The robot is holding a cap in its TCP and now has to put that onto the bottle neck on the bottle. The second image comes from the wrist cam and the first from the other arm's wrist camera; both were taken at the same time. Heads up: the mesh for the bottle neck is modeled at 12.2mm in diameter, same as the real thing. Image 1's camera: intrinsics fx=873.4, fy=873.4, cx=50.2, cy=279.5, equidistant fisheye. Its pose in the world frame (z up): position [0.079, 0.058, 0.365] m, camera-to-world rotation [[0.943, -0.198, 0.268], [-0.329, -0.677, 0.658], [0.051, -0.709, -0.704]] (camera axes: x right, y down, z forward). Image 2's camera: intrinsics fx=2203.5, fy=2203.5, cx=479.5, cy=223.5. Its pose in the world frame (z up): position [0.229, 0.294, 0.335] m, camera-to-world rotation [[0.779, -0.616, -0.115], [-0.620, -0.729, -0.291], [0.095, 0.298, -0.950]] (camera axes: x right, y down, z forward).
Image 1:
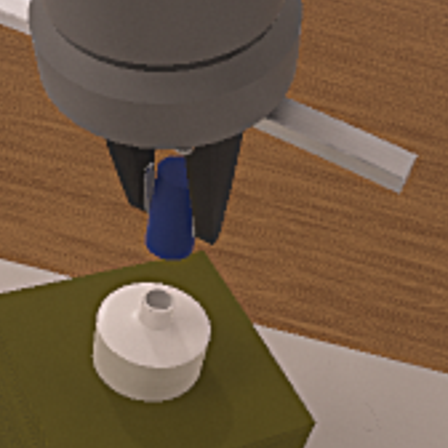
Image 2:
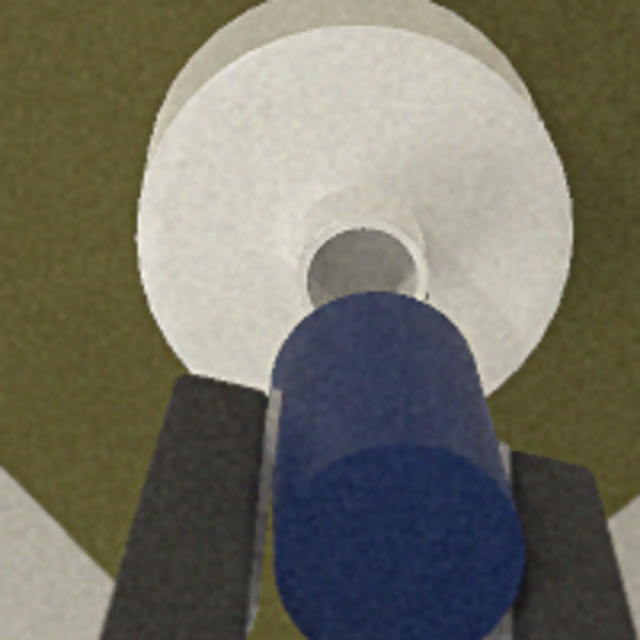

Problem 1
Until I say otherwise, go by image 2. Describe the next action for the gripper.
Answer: It's lined up and straight, so slide it straight on.
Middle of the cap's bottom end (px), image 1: (169, 243)
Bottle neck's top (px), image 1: (158, 299)
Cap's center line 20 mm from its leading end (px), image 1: (178, 196)
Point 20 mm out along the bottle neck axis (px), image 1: (167, 258)
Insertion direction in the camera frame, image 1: [-0.05, 0.71, 0.70]
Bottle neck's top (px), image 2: (362, 281)
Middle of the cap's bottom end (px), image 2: (374, 389)
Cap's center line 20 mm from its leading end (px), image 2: (390, 495)
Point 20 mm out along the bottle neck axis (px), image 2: (373, 361)
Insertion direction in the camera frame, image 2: [-0.09, -0.30, 0.95]
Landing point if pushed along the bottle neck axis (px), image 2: (360, 280)
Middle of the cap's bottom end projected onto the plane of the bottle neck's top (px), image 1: (158, 299)
